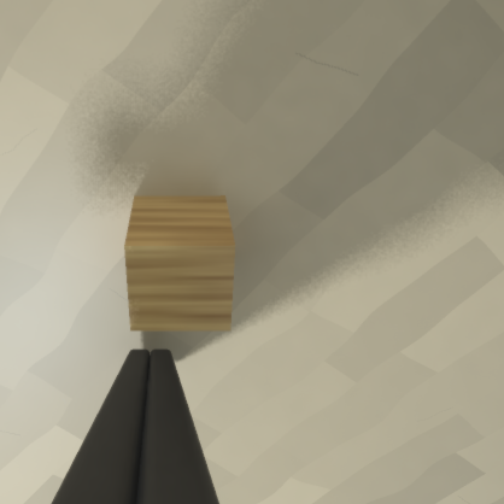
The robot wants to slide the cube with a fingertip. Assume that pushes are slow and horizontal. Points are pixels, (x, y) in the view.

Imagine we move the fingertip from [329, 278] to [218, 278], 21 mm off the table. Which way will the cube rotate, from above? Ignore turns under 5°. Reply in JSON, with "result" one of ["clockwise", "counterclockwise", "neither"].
{"result": "neither"}
